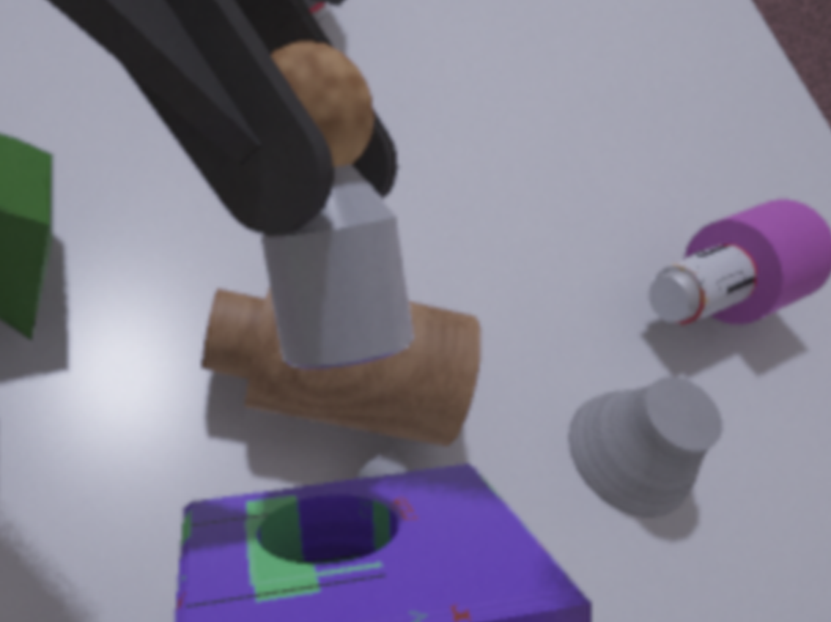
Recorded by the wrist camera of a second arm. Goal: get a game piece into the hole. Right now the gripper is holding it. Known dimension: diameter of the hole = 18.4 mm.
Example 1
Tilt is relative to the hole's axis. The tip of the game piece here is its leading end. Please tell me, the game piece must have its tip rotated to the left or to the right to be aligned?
To the left.
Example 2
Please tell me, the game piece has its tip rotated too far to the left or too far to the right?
Too far to the right.
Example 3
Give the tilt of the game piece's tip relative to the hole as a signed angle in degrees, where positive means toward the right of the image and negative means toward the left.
+5°
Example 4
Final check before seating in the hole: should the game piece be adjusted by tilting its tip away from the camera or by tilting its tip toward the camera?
It should be adjusted by tilting its tip 3° away from the camera.
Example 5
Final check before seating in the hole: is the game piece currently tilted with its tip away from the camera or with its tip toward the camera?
It is tilted with its tip 3° toward the camera.
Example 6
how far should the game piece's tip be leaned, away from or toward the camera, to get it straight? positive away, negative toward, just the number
+3°
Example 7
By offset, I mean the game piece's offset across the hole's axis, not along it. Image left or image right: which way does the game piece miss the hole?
Image right
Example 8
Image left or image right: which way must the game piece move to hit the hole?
Image left
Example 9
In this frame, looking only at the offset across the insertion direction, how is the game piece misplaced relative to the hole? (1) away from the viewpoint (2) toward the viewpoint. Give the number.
2
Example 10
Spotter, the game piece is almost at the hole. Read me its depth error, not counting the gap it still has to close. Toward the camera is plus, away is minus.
+2 mm
